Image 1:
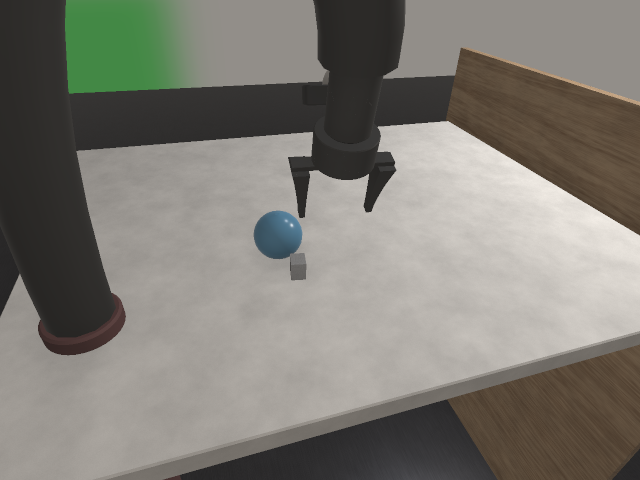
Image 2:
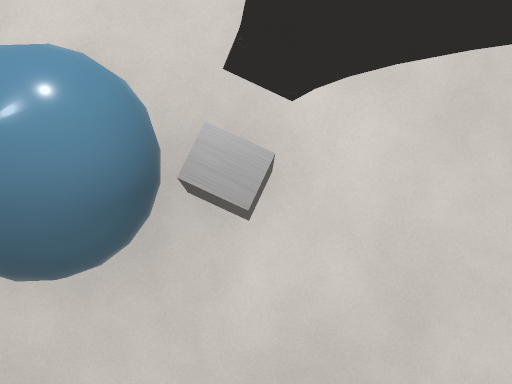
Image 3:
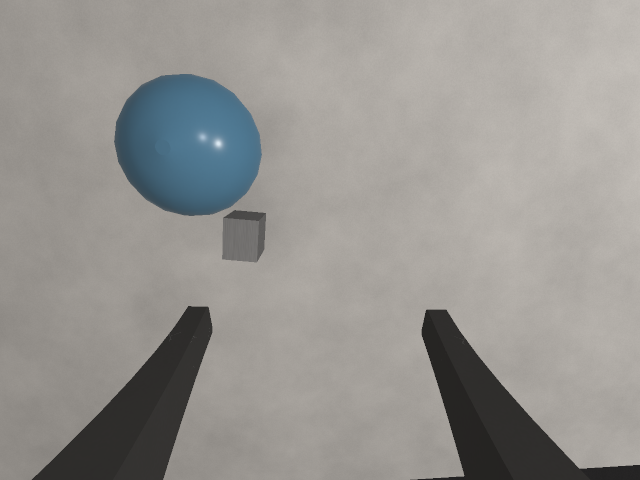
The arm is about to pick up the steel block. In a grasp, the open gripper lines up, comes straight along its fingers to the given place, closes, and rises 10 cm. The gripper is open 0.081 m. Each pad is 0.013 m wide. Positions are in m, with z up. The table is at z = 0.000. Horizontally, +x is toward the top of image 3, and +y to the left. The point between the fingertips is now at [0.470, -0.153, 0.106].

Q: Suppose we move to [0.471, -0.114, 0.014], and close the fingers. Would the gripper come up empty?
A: No.

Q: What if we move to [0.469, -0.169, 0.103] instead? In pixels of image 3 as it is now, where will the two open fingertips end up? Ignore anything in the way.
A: [253, 317] and [460, 320]

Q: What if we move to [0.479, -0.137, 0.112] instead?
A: [157, 303] and [384, 306]

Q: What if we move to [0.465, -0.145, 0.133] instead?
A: [157, 373] and [421, 376]

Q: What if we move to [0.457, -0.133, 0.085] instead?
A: [182, 322] and [362, 325]

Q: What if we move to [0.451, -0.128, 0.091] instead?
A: [166, 342] and [351, 345]

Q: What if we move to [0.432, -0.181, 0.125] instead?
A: [281, 441] and [509, 443]

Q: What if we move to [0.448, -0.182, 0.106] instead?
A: [287, 368] and [490, 371]

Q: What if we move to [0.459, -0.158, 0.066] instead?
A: [246, 301] and [407, 303]
